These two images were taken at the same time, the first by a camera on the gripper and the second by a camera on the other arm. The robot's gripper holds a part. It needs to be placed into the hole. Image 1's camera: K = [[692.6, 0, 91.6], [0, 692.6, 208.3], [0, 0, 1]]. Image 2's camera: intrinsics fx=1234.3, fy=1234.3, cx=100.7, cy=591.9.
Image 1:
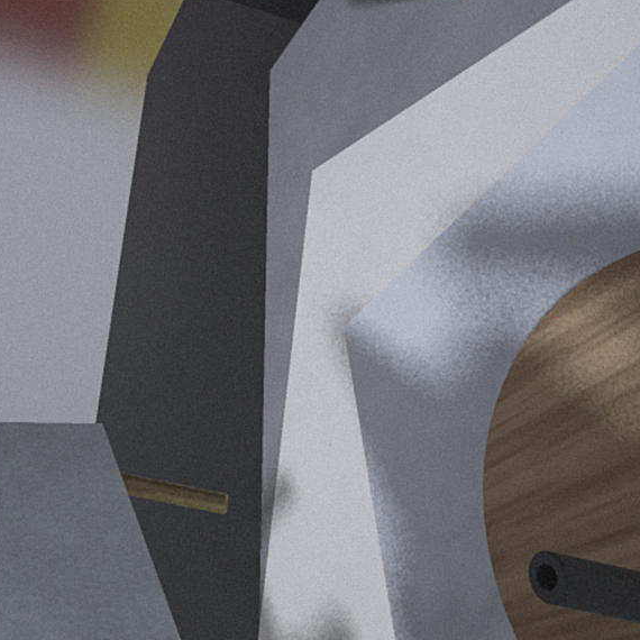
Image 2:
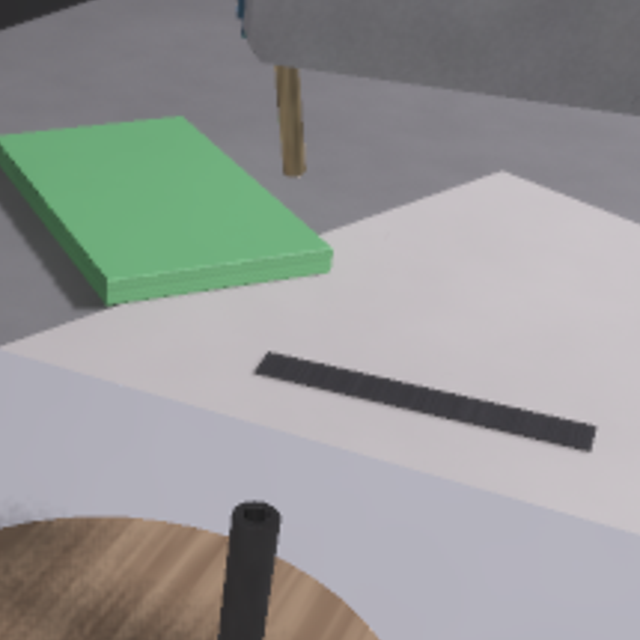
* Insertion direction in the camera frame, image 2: [-0.02, 0.76, 0.65]
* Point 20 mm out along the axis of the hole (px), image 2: (270, 411)
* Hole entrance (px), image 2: (256, 514)
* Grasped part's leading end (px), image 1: (226, 504)
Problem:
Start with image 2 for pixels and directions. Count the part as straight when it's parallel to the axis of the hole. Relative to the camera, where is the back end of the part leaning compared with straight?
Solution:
Toward the camera
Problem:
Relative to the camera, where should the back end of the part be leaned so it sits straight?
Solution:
Away from the camera
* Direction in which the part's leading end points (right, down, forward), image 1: [0.98, 0.14, -0.14]
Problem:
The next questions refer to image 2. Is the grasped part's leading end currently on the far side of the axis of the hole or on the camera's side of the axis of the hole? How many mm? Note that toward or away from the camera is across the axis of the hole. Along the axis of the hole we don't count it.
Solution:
Camera's side, 0.2 mm
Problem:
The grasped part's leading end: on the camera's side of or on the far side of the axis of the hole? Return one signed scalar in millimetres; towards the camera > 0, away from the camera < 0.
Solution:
0.2
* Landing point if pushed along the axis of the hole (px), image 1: (542, 572)
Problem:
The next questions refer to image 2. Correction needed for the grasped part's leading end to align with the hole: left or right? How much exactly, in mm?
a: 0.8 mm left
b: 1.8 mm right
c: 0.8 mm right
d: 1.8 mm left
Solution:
c
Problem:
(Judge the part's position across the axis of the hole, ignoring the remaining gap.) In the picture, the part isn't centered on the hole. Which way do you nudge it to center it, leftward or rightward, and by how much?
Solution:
Rightward, 0.8 mm
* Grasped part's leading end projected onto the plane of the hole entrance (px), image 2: (251, 514)
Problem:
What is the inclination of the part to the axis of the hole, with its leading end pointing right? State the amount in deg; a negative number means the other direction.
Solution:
10
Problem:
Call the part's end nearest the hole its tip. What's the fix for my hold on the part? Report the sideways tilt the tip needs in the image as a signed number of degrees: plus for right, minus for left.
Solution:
-10°
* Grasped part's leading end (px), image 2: (294, 172)
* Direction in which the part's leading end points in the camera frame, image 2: [0.19, 0.61, 0.77]
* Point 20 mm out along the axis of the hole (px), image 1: (440, 553)
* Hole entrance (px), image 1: (545, 576)
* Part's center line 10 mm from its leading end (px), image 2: (289, 105)
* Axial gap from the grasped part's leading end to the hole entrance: 57.9 mm
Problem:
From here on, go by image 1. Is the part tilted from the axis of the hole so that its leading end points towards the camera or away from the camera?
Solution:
Towards
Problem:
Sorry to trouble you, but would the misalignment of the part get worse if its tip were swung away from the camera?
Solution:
No
